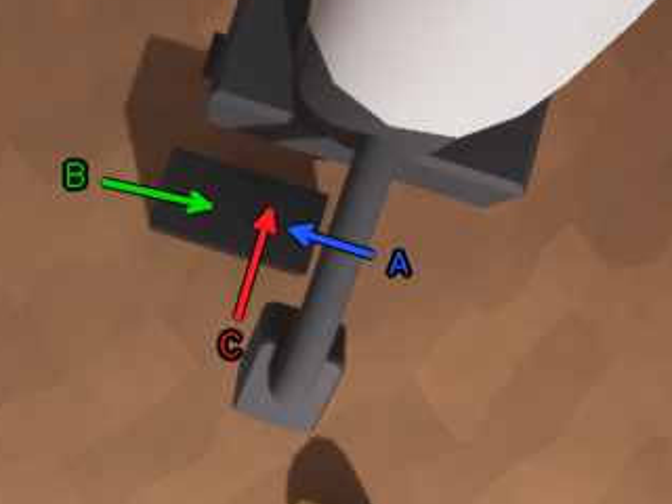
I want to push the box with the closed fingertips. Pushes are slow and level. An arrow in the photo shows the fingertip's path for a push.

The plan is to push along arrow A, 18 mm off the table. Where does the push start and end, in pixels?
From [371, 254] to [292, 229]

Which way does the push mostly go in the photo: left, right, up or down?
left

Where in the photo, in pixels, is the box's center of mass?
[237, 212]

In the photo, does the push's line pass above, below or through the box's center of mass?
Through it

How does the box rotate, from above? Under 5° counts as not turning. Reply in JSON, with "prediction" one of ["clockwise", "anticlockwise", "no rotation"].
{"prediction": "no rotation"}
